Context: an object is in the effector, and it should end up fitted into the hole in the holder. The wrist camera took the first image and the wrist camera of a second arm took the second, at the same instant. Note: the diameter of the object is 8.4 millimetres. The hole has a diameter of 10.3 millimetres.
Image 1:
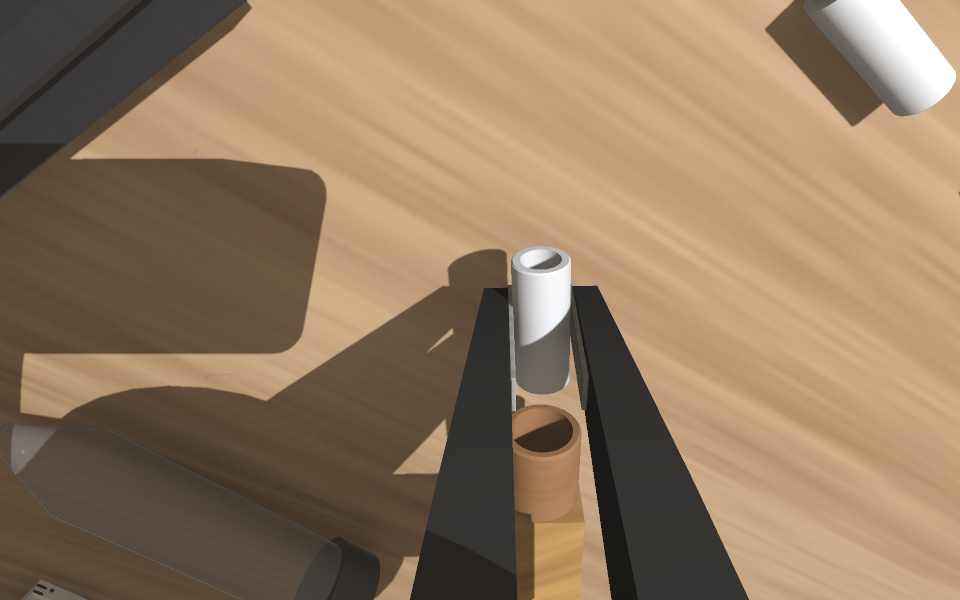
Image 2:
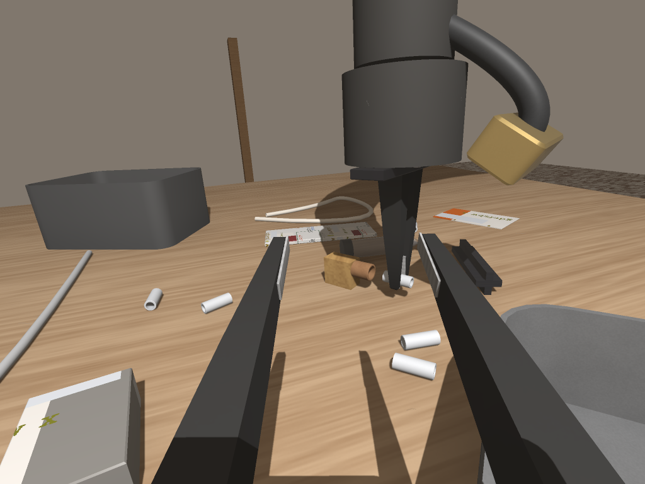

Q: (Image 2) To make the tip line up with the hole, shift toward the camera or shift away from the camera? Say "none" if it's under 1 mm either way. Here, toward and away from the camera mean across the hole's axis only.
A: none

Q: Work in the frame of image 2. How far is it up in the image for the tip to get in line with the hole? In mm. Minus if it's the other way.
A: 0

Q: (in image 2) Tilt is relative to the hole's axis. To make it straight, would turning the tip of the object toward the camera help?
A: No

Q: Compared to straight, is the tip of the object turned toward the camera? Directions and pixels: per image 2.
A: Yes

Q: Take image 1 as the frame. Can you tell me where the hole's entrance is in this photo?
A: [541, 429]

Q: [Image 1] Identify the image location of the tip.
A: [542, 377]

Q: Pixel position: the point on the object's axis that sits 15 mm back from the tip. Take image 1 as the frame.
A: [541, 294]

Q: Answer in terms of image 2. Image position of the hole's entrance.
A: [371, 272]

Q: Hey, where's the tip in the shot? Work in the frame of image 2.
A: [384, 275]

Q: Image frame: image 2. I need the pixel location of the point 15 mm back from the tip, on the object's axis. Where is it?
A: [404, 280]

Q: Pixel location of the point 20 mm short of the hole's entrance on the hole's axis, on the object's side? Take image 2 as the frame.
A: [396, 278]

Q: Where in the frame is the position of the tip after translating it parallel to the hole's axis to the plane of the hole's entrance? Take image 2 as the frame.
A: [371, 272]

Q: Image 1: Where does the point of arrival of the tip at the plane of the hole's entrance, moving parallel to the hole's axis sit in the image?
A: [541, 429]
